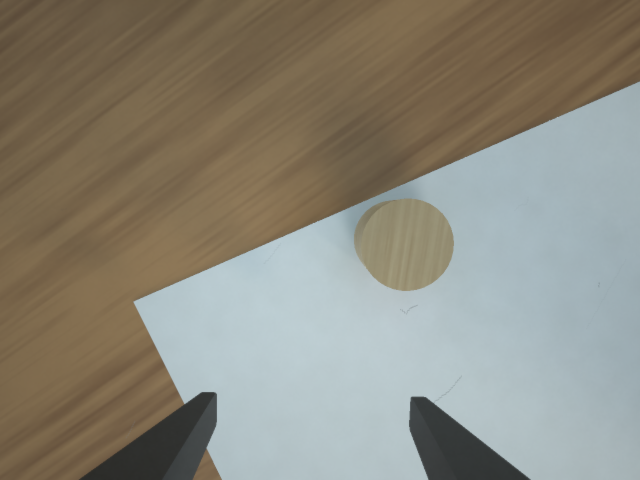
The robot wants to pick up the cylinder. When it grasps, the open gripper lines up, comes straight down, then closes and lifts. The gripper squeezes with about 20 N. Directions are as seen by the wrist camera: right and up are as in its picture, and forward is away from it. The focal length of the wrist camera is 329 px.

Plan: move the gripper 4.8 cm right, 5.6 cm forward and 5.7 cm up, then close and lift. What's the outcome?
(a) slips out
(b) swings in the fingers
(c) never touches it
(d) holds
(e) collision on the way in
d
